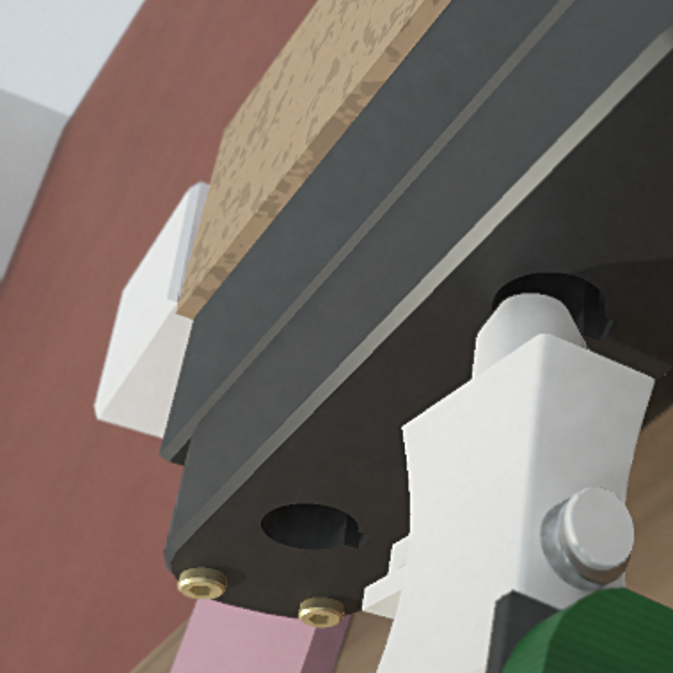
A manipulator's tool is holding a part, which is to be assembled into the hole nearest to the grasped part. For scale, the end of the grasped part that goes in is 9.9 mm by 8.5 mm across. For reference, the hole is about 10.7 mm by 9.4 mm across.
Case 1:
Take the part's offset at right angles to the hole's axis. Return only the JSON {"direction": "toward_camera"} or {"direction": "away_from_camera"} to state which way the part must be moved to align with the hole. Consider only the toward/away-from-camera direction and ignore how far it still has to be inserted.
{"direction": "away_from_camera"}

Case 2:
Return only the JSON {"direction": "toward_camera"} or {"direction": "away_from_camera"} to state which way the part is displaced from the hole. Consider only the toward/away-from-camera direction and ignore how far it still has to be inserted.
{"direction": "toward_camera"}

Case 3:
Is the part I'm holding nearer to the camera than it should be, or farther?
It's nearer than it should be.

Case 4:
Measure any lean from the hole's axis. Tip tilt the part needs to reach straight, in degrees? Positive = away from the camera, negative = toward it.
+5°

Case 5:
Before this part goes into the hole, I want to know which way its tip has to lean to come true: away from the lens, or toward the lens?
Away from the lens

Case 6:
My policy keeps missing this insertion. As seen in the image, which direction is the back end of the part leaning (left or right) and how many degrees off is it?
Left, 3 degrees

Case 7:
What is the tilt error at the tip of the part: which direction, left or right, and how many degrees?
Right, 3°

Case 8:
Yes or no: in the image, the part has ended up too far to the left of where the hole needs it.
Yes

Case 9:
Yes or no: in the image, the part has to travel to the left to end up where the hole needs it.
No

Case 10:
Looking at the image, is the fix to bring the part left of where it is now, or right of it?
The fix is to bring it right.

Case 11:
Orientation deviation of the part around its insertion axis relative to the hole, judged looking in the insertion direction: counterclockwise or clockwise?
clockwise

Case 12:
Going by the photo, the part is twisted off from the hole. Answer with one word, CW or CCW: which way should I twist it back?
CCW
